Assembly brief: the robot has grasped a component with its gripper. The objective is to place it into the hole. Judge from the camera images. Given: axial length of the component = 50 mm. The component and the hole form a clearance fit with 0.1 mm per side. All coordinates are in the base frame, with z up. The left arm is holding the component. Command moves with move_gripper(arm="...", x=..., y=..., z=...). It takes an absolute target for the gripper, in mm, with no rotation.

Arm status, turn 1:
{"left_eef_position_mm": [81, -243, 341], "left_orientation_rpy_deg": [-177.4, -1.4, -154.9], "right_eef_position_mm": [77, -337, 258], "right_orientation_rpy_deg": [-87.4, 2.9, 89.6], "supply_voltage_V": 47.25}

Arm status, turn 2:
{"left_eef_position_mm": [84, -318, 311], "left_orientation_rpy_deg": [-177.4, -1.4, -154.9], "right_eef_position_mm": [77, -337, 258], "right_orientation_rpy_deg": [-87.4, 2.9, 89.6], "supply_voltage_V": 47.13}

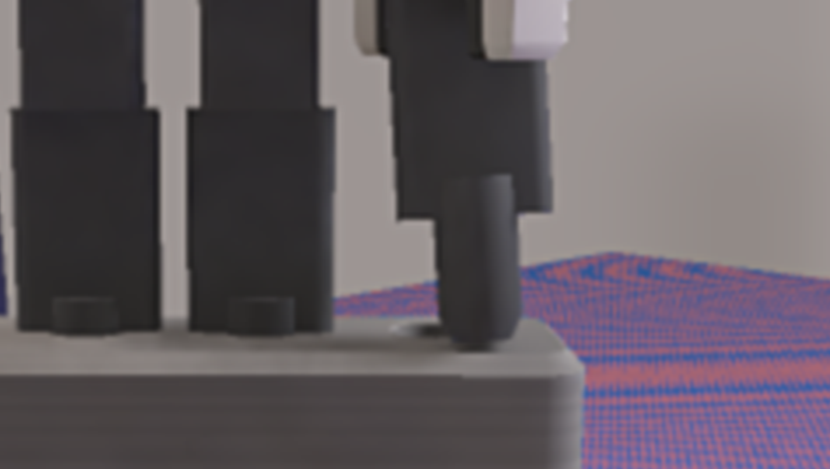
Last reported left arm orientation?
[-177.4, -1.4, -154.9]
